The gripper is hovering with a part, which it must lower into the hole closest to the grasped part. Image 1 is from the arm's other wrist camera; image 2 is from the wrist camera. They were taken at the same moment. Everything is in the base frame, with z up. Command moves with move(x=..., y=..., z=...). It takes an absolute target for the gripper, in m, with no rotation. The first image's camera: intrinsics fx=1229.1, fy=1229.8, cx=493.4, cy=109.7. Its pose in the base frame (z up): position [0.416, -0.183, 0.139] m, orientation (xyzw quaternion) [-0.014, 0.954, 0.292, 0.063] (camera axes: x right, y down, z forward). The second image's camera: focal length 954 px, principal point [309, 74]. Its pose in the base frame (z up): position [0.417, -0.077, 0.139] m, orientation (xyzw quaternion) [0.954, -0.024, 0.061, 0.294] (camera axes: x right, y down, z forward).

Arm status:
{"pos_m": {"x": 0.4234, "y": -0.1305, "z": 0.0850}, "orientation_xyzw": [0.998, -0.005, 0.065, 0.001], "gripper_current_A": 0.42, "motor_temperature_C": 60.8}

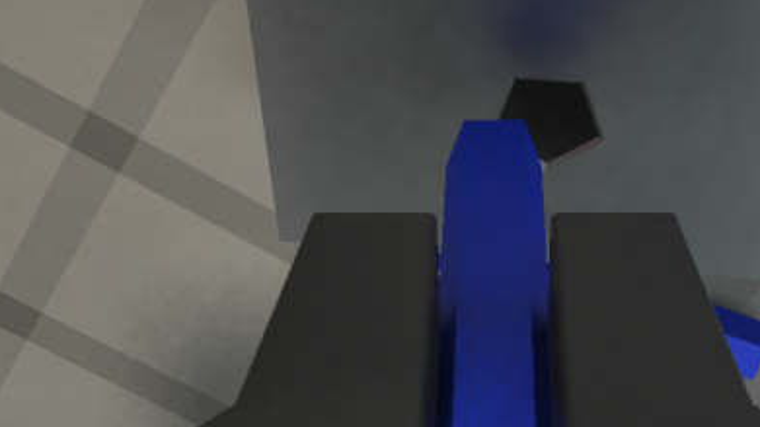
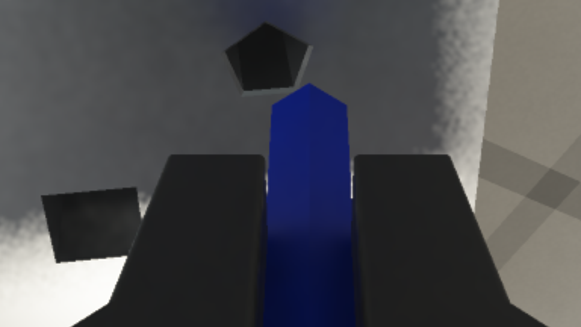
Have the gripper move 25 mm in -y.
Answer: move(x=0.4234, y=-0.1555, z=0.0850)
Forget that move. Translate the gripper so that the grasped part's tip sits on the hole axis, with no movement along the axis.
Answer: move(x=0.4201, y=-0.1288, z=0.0850)
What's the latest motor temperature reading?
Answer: 60.8 C
